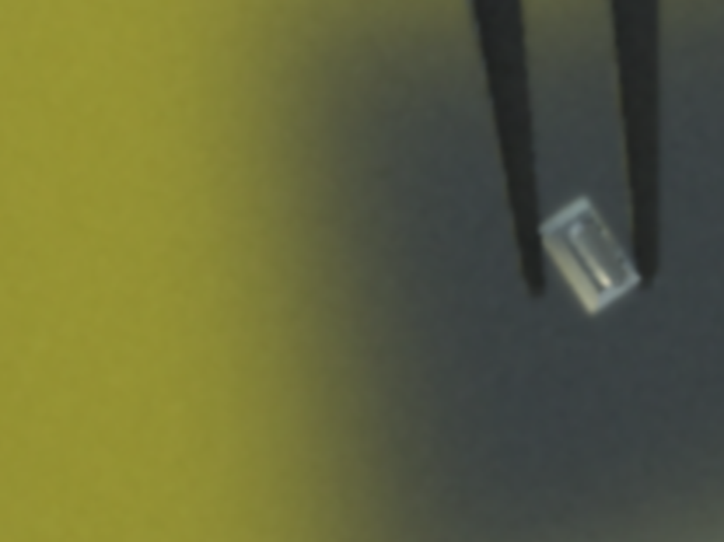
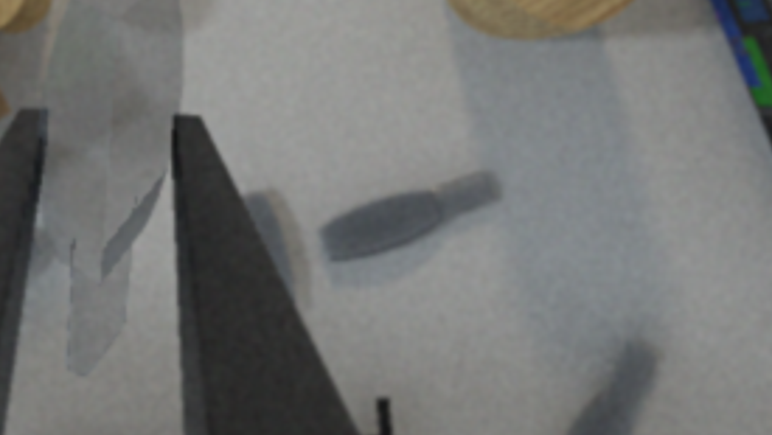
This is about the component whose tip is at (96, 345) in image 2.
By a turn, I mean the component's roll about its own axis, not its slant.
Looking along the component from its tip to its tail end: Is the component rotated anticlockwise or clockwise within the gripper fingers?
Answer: anticlockwise
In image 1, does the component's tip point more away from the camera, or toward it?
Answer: toward
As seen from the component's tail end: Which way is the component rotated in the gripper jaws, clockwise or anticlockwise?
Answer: clockwise
